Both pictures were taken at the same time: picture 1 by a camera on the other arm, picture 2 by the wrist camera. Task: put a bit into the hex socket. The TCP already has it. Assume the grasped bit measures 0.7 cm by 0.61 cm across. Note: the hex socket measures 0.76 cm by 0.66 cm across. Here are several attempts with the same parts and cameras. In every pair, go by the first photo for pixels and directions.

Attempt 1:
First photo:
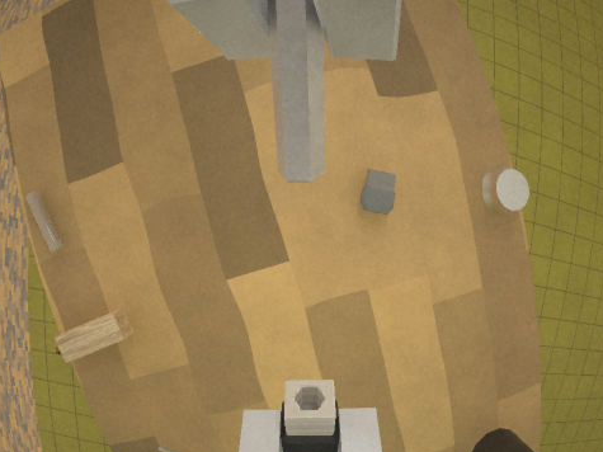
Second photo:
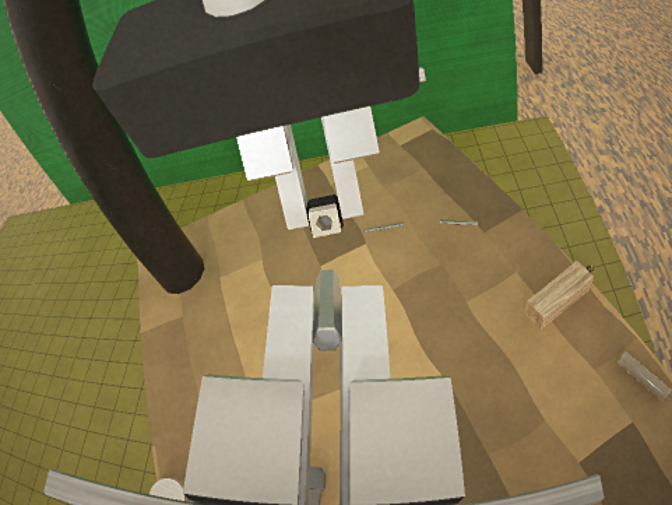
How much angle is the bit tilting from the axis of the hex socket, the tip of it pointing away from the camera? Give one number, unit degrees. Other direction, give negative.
0
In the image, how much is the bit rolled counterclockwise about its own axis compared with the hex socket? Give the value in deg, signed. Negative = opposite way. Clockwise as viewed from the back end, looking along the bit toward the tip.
-8
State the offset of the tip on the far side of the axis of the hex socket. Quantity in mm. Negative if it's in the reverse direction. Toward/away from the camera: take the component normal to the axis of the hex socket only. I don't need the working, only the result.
3.3
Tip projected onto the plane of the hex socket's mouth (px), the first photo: x=307, y=386

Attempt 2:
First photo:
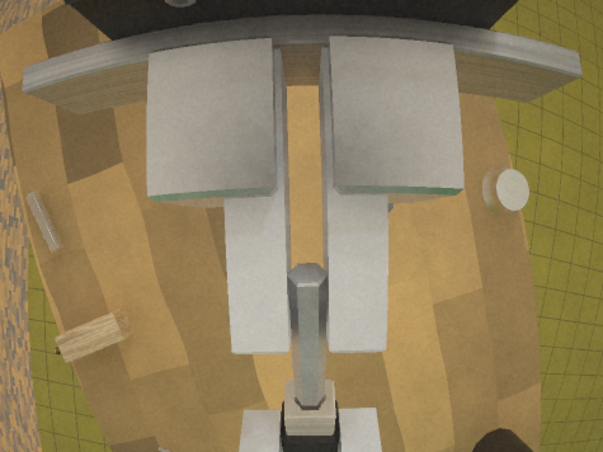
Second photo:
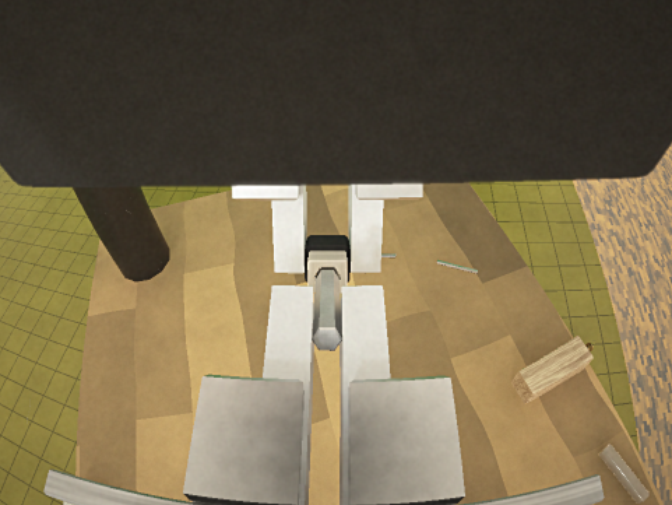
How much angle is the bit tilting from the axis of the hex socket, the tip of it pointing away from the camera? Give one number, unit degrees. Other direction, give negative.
0
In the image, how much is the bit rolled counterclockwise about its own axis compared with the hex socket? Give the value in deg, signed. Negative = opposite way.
0
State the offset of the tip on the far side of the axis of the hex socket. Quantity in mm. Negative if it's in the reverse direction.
0.0
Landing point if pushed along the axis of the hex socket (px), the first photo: x=309, y=397

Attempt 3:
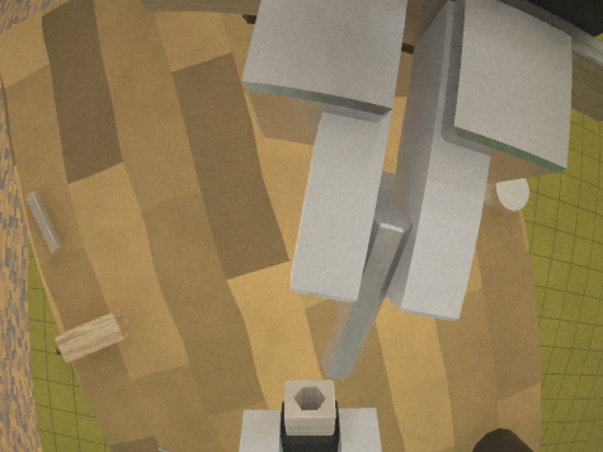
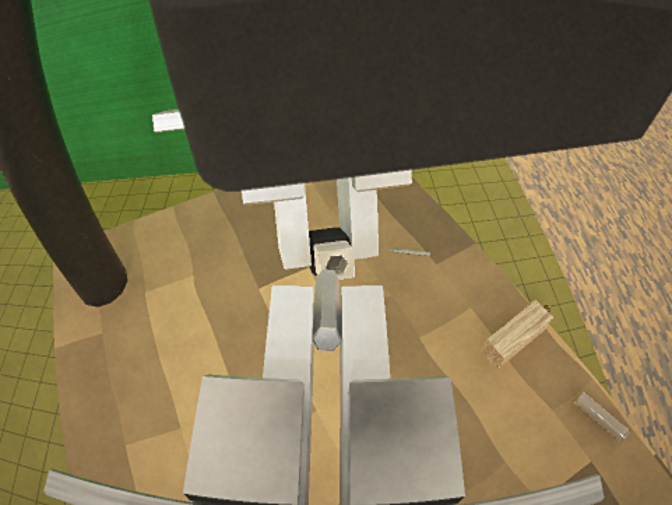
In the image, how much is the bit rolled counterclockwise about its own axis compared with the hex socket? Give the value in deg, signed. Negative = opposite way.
-11
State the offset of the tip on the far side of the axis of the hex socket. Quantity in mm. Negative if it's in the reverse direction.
-0.9
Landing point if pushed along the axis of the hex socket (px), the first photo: x=333, y=401

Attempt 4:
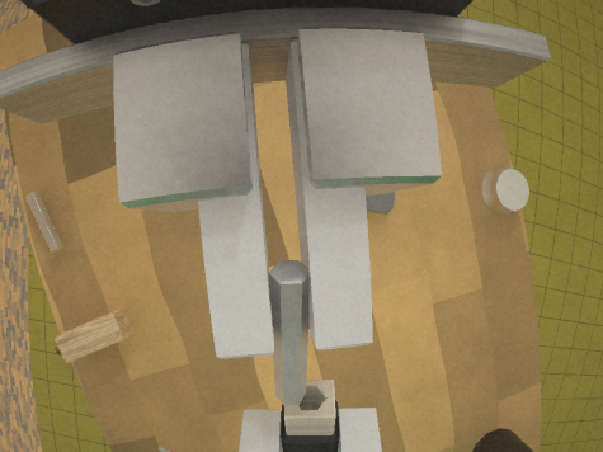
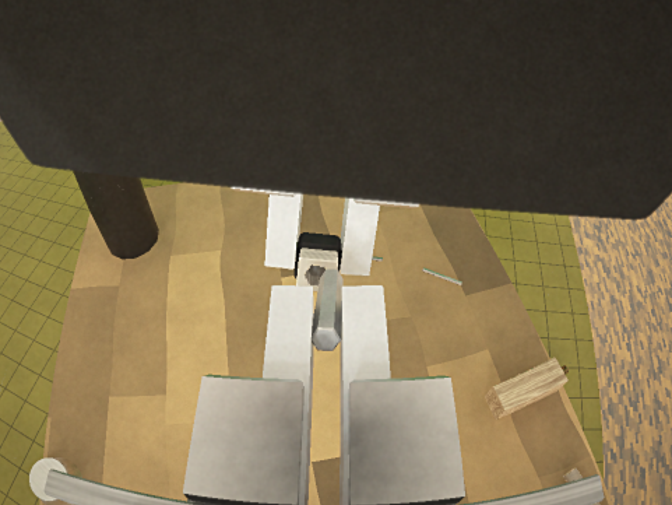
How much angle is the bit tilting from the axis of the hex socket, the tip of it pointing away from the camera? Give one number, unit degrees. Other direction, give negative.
0
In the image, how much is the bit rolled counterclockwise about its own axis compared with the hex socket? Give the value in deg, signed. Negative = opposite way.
5
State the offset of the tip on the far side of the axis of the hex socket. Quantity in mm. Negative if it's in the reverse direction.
-0.4
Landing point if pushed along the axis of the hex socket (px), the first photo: x=291, y=399
